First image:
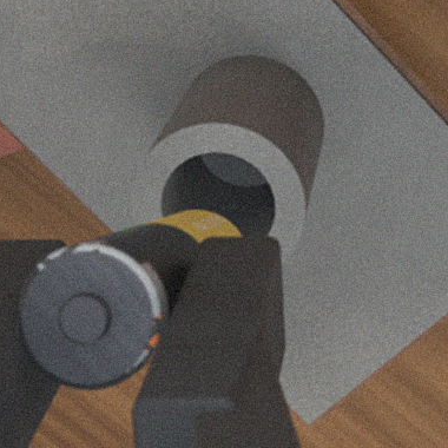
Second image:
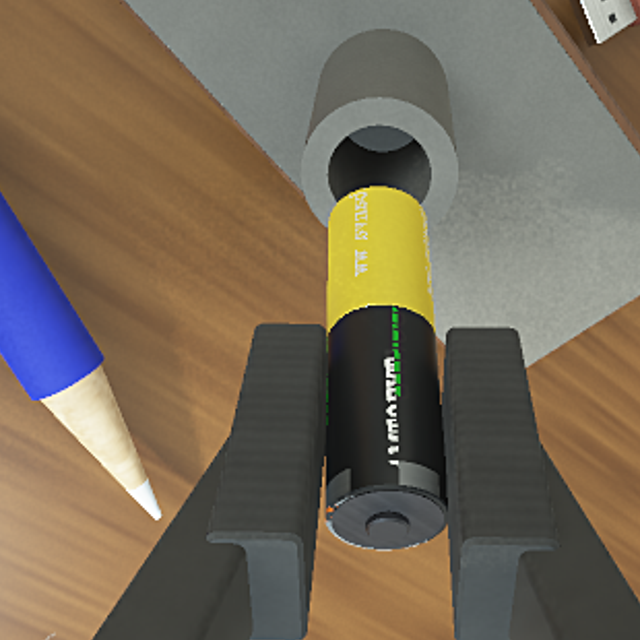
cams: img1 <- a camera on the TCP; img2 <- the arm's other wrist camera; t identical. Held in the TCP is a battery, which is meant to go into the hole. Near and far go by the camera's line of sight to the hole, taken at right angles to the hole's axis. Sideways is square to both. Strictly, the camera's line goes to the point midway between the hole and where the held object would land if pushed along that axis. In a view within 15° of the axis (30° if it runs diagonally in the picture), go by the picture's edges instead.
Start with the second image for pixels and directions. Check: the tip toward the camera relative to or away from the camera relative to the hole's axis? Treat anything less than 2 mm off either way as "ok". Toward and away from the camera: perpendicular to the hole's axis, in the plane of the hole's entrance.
ok
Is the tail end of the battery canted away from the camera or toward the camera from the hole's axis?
Away
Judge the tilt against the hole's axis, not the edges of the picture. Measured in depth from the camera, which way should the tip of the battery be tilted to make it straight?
Away from the camera
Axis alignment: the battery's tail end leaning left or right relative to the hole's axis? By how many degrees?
Right, 2.9 degrees
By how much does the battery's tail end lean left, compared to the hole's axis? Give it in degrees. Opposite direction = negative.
-2.9
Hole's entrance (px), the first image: (218, 206)
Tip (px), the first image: (197, 263)
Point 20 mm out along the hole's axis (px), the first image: (196, 259)
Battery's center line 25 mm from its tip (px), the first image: (150, 286)
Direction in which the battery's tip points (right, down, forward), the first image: [0.08, 0.00, 1.00]
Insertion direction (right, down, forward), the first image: [0.03, -0.29, 0.96]
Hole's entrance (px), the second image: (379, 175)
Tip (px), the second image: (377, 223)
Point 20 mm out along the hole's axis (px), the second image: (377, 229)
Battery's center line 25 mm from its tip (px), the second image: (381, 354)
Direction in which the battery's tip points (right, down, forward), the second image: [-0.02, -0.79, 0.62]
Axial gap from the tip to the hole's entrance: 20 mm
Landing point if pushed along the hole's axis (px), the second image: (379, 171)
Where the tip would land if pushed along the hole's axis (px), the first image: (218, 211)
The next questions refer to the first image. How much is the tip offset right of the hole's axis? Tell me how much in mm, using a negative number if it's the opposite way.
0
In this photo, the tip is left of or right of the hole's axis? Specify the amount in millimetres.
0 mm
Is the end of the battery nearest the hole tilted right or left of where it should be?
right
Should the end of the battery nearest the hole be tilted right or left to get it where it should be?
left
